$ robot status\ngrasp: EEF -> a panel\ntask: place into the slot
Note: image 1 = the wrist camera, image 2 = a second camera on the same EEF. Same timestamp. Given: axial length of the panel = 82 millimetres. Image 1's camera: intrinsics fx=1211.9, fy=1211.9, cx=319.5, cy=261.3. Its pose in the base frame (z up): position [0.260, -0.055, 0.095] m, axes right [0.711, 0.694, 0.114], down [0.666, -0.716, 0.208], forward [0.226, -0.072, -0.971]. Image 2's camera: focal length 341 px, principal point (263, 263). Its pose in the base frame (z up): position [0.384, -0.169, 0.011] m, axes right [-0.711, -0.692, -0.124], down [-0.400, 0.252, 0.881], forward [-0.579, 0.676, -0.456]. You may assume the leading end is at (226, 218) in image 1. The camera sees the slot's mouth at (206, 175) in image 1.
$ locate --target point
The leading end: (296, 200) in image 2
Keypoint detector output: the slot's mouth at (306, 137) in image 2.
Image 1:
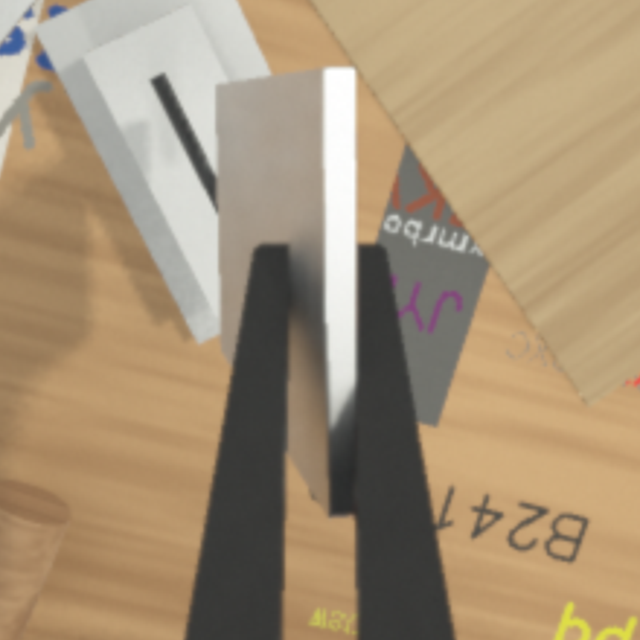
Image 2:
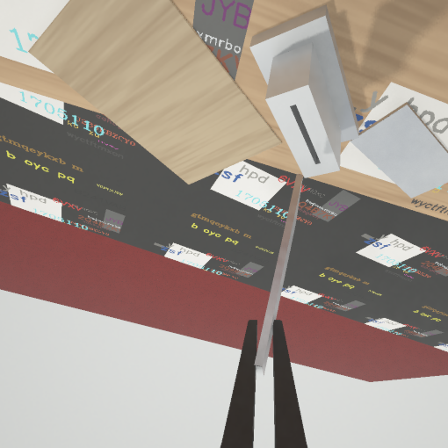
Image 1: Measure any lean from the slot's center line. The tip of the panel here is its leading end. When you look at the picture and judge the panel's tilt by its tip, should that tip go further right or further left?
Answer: The tip should go further right.
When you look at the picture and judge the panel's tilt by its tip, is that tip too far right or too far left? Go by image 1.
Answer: The tip is too far left.
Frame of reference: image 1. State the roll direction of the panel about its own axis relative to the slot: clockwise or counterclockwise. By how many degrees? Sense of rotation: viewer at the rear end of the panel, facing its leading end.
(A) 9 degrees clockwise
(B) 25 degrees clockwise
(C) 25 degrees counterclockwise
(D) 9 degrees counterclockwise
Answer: B
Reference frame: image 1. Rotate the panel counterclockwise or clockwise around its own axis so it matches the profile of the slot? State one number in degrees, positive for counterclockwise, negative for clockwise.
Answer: +25
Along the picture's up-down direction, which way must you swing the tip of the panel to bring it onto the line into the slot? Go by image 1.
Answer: Upward
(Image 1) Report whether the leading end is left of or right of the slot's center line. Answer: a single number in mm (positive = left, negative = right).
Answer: -2.1
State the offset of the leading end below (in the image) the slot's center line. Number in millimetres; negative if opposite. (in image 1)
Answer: +0.6
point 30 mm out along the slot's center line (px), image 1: (210, 200)
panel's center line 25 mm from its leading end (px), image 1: (250, 234)
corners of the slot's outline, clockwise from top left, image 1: (149, 79), (164, 72), (262, 268), (247, 275)
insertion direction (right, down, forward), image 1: [-0.11, -0.21, 0.97]
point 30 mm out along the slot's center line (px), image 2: (302, 179)
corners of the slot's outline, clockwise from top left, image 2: (289, 106), (295, 104), (320, 163), (315, 164)
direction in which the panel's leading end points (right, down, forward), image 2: [0.21, -0.90, 0.37]
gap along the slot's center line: 44.7 mm
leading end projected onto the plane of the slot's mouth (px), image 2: (302, 135)
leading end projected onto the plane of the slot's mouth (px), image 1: (217, 178)
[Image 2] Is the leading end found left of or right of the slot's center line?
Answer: left
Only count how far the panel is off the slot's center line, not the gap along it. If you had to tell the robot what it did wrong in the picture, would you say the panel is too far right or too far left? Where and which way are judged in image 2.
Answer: I'd say it's too far left.
